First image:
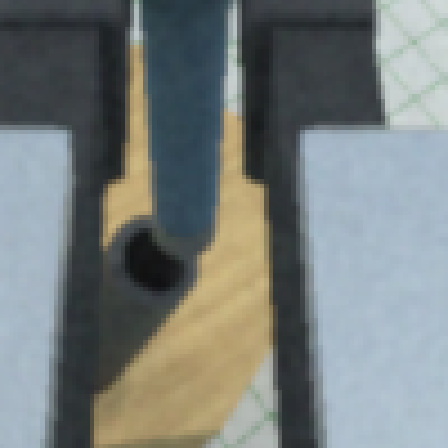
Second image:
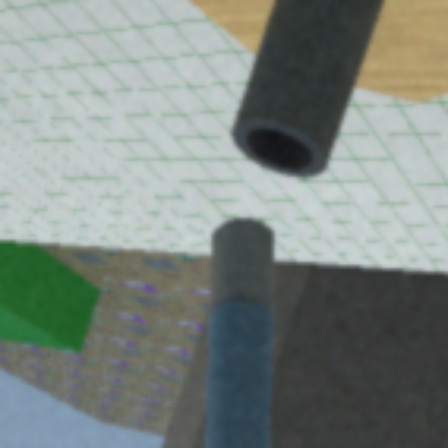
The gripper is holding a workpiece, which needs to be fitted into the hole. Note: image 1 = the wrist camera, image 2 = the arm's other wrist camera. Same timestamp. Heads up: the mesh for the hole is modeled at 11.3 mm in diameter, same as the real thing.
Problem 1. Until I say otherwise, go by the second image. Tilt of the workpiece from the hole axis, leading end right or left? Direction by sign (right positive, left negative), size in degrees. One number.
-17

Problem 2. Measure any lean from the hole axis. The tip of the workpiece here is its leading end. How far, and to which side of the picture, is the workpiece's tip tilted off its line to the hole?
17° to the left

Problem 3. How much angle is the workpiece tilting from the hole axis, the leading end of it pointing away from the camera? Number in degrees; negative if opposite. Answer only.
8
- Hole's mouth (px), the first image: [154, 259]
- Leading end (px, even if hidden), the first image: [185, 229]
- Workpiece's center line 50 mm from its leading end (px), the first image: [185, 114]
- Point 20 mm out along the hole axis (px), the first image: [190, 210]
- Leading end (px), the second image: [243, 230]
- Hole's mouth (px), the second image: [279, 149]
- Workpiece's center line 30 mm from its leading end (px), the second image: [238, 420]
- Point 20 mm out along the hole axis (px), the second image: [235, 277]
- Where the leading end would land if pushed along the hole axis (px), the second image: [271, 146]
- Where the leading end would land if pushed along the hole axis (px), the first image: [161, 260]
